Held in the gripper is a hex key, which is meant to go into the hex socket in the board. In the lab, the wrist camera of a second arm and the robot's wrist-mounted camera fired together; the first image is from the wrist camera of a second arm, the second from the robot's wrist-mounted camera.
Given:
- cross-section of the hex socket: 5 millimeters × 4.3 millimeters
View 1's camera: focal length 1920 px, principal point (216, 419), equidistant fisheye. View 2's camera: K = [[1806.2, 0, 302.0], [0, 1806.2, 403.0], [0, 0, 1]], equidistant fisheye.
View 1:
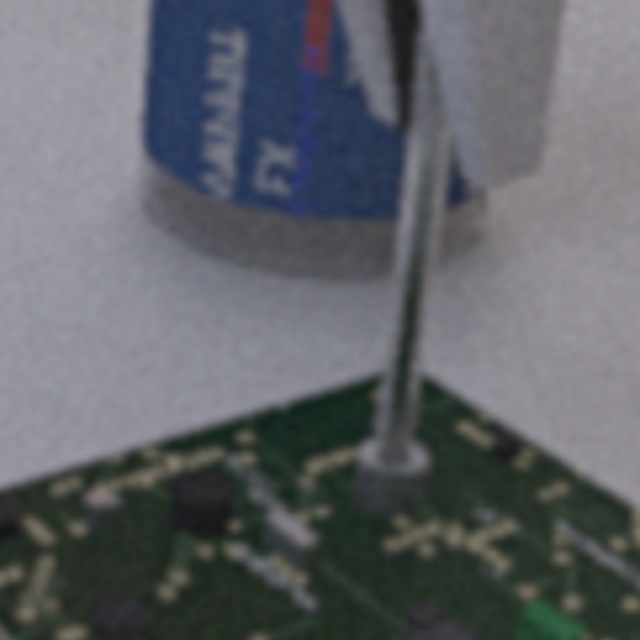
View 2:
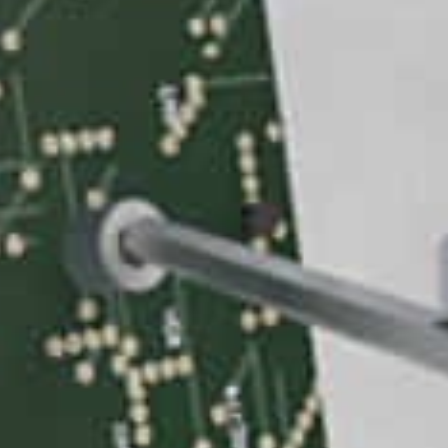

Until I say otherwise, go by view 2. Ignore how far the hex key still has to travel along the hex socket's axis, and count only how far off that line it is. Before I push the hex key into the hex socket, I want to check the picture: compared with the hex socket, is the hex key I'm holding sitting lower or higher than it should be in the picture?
higher
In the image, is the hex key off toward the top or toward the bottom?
Top
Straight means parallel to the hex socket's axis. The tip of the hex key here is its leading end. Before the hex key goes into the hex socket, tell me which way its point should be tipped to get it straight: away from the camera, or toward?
Toward
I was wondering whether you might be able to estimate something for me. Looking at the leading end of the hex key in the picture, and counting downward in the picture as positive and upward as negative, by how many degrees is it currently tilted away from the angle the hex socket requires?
-12°
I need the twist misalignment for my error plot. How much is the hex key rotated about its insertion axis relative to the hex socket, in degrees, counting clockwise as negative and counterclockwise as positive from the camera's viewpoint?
-11°
